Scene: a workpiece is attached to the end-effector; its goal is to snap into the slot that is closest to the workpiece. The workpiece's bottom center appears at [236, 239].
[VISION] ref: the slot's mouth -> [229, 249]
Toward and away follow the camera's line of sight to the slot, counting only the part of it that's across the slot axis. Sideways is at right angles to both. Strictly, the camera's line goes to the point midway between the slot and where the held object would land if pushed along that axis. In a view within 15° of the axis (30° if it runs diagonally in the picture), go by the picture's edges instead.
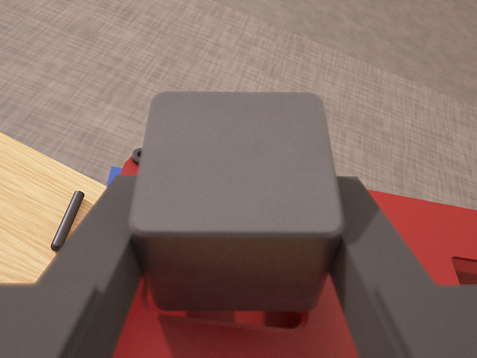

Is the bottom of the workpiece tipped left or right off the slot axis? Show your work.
Bottom at [236, 239]
30 mm back along its center line: [236, 171]
If it were straight, that would be at [271, 172]
The difference has a component of 31.2 px left
At about 4.3 px/mm, that's 31.2 / 4.3 = 7.3 mm
Its rear end leans asin(7.3 / 30) = 14° that way, so its bottom points right
Answer: right
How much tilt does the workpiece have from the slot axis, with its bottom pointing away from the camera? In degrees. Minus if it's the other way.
7
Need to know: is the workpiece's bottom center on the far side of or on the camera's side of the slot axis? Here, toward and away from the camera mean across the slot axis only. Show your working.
Bottom at [236, 239], slot at [229, 249]
Gap along the axis ≈ 8.6 mm
Pushed straight in, it lands at [228, 254]
Its miss has a component of 5.1 px towards the camera
Scale that way ≈ 2.83 px/mm
Offset = 5.1 / 2.83 = 1.8 mm
Answer: camera's side
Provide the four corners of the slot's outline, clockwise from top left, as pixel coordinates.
[163, 180], [292, 202], [304, 329], [145, 311]
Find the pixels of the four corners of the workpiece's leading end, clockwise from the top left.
[170, 182], [302, 183], [317, 309], [155, 309]
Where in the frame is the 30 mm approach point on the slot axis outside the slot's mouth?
[260, 188]
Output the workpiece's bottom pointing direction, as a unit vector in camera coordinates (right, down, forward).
[-0.01, 0.64, 0.77]
